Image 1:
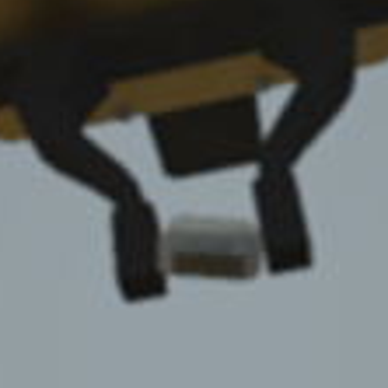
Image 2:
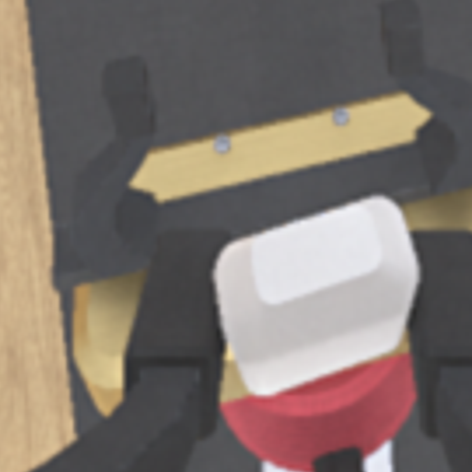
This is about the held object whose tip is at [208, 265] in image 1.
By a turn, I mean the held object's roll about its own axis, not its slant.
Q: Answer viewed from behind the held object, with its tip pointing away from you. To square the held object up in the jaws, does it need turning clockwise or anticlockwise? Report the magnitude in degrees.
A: clockwise, 16°
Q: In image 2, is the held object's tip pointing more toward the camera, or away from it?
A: away
